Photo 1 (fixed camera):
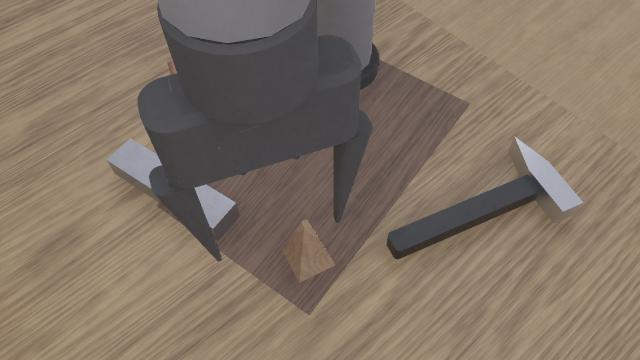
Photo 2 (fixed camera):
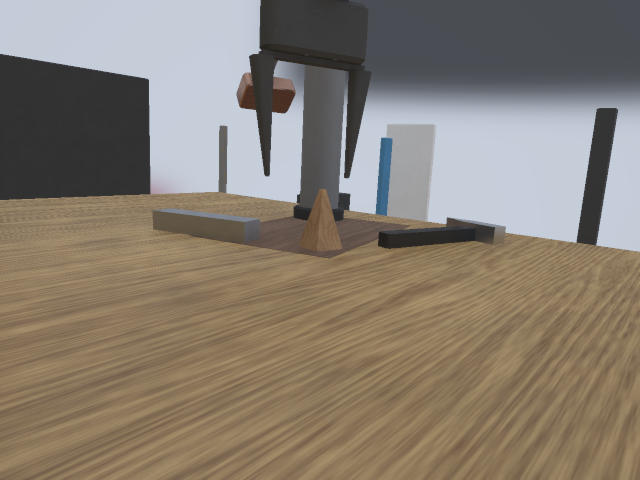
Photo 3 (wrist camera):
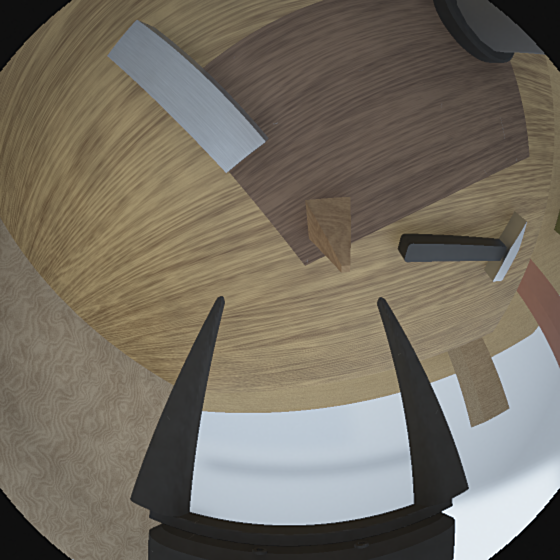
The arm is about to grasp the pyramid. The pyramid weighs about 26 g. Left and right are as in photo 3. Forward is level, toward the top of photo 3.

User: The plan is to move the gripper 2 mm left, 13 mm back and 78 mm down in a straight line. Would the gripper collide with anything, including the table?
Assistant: No.
